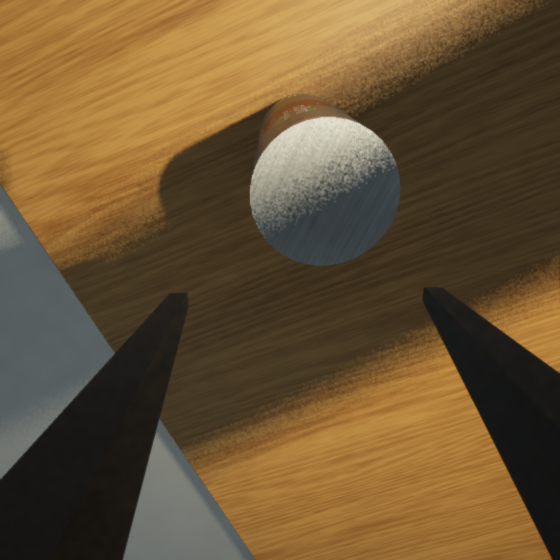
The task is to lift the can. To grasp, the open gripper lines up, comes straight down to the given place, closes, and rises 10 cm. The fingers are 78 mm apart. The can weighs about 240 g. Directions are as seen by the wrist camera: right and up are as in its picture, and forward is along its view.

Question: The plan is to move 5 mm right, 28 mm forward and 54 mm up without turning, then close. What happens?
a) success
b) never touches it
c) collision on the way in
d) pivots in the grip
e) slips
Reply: a

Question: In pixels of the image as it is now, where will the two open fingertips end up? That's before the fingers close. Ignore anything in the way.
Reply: (216, 159) and (414, 155)

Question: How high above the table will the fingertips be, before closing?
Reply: 109 mm

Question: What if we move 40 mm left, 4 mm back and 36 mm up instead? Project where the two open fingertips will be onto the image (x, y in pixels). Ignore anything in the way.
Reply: (59, 187) and (301, 182)

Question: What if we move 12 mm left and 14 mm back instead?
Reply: (136, 300) and (396, 294)

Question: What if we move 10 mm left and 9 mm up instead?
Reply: (159, 270) and (394, 265)

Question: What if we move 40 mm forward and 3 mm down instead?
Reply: (207, 302) and (393, 298)

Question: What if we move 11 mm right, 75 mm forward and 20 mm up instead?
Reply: (239, 251) and (396, 247)

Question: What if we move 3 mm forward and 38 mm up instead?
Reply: (189, 186) and (420, 181)
